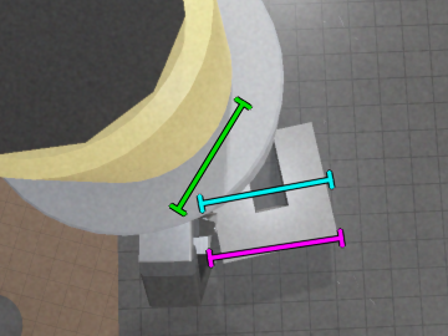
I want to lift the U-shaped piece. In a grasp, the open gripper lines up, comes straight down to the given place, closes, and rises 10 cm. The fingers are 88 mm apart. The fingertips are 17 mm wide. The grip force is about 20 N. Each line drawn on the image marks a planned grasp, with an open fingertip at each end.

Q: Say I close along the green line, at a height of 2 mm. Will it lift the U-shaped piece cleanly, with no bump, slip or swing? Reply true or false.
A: false
